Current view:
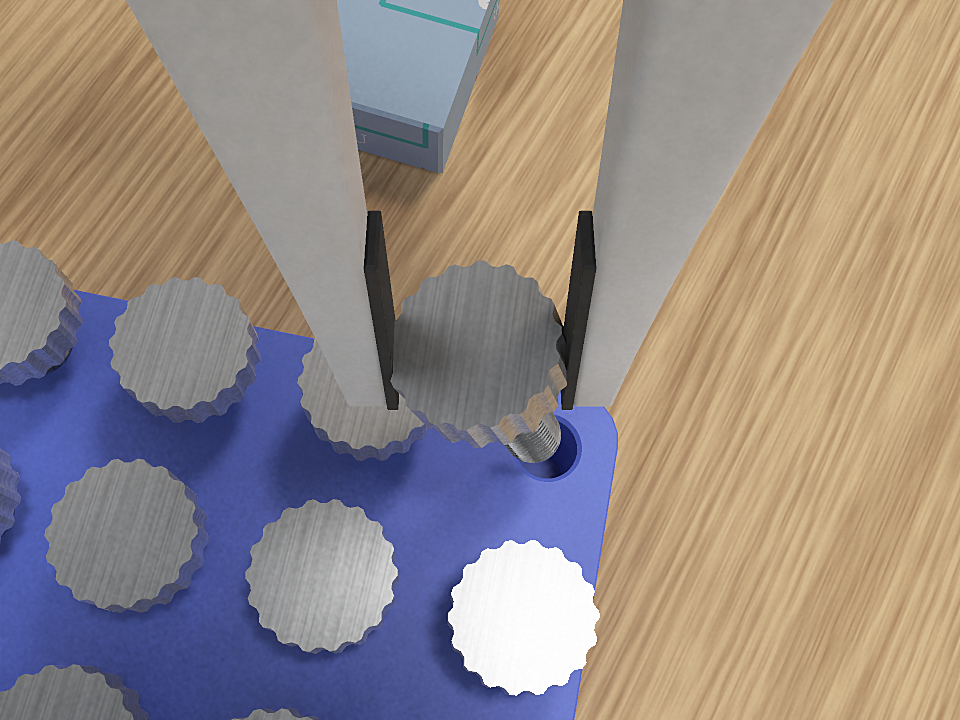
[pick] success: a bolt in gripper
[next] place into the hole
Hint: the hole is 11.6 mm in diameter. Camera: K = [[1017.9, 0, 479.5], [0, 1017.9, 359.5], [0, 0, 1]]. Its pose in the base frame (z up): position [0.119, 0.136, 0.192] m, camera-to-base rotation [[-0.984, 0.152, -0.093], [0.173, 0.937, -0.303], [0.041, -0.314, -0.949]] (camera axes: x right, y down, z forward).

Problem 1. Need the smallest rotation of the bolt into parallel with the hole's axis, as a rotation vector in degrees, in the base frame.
[-4, -15, 0]
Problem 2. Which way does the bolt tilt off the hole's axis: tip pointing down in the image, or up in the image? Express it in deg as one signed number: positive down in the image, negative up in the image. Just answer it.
2
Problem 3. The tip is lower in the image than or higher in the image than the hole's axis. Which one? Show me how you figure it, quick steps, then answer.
Tip at [533, 436], hole at [546, 447]
Gap along the axis ≈ 12.6 mm
Pushed straight in, it lands at [527, 453]
Its miss has a component of 6.1 px down in the image
Scale that way ≈ 5.23 px/mm
Offset = 6.1 / 5.23 = 1.2 mm
So: lower
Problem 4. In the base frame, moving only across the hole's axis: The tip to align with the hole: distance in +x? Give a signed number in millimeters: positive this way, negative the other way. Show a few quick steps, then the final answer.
Move right ≈ 3.6 mm, along [-0.98, 0.17, 0.00]
Move down in the image ≈ -1.2 mm, along [0.17, 0.98, 0.00]
x: 3.6 × -0.98 + -1.2 × 0.17 = -3.7 mm
So: -3.7
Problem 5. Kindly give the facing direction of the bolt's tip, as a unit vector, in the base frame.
[-0.25, 0.07, -0.96]
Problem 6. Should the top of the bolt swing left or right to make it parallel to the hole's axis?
right
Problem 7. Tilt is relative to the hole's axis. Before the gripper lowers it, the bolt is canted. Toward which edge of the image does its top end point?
Left
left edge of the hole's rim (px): [516, 447]
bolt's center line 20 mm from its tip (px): [511, 403]
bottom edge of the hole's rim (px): [547, 477]
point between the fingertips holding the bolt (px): [480, 385]
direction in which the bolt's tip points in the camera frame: [0.22, 0.33, 0.92]
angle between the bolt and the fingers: 17°
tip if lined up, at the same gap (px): [554, 430]
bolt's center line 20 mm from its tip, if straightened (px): [545, 405]
